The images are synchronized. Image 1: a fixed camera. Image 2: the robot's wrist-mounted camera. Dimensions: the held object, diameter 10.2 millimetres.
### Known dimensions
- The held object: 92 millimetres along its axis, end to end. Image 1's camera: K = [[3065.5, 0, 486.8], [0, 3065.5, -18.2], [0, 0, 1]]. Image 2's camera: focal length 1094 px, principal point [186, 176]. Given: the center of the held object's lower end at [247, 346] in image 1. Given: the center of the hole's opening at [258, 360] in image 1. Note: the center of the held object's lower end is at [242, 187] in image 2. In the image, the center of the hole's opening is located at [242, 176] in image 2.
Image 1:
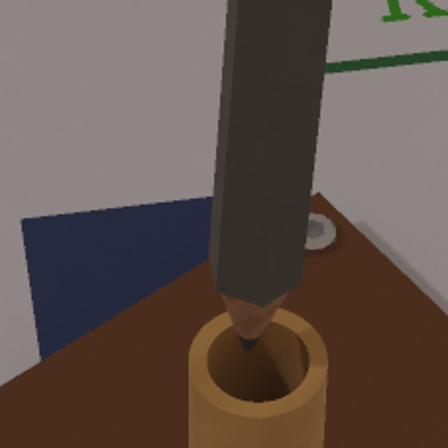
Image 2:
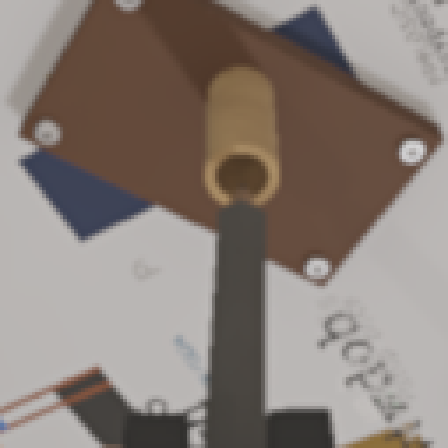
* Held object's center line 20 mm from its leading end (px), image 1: [259, 223]
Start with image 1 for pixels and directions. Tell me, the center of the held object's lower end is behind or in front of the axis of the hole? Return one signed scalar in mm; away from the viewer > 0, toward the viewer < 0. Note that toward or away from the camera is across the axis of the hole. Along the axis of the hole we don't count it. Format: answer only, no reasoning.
0
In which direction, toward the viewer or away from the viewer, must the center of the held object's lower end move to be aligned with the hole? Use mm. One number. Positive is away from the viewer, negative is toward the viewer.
0
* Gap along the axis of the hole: 2 mm
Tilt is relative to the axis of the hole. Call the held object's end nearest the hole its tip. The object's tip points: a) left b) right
a
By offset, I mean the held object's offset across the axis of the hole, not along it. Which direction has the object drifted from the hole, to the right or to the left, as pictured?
It has drifted to the left.
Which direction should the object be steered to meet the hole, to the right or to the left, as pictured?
It should be steered to the right.
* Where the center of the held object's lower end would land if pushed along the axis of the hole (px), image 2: [242, 181]
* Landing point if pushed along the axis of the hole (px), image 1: [247, 358]
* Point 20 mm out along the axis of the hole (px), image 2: [243, 234]
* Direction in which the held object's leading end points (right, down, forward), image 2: [0.06, -0.50, 0.86]
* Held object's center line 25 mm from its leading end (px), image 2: [240, 258]
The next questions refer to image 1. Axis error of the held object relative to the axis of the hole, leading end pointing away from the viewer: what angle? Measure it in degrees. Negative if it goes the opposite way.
-1
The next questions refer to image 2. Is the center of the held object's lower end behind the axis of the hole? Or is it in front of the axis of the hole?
Behind
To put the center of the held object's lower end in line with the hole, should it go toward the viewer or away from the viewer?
Toward
